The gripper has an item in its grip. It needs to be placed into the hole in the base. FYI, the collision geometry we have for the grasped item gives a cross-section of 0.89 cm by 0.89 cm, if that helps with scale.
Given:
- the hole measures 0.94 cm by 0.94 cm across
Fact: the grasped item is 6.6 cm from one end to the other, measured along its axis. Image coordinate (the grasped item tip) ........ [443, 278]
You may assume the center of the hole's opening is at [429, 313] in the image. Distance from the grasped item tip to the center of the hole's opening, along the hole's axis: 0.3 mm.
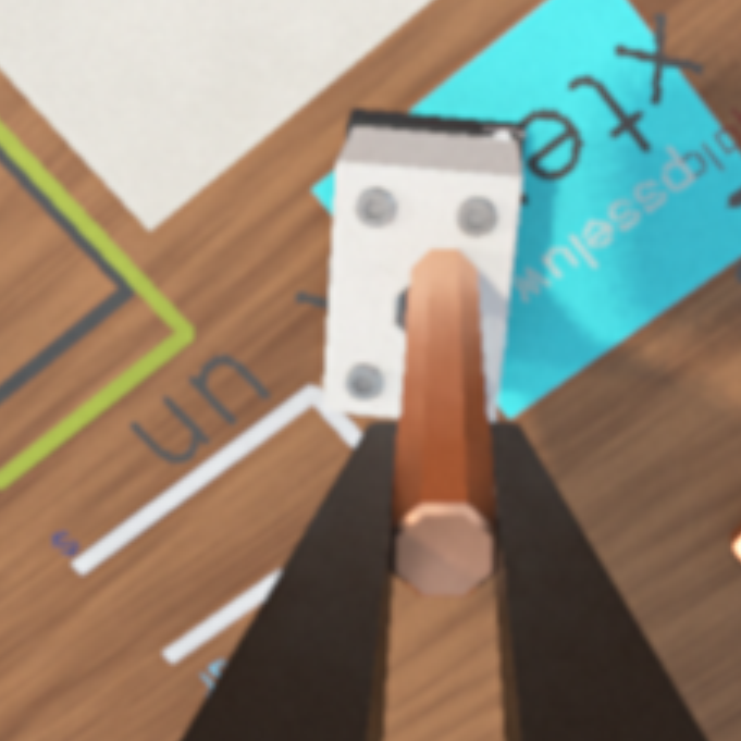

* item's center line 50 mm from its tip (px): [443, 459]
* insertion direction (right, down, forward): [0.03, -0.32, 0.95]
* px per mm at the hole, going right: 7.3
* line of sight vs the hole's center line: 22°
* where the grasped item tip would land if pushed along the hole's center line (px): [444, 277]
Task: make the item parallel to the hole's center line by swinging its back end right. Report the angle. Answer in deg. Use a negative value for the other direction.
-2
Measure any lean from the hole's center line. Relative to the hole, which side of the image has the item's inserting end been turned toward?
Left
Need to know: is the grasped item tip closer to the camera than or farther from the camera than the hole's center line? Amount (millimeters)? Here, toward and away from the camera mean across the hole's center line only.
closer, 5.4 mm
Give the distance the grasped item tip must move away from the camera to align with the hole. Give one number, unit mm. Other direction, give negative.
5.4
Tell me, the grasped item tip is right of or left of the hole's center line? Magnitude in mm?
right, 1.5 mm
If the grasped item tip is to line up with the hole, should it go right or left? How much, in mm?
left, 1.5 mm
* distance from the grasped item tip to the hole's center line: 5.6 mm
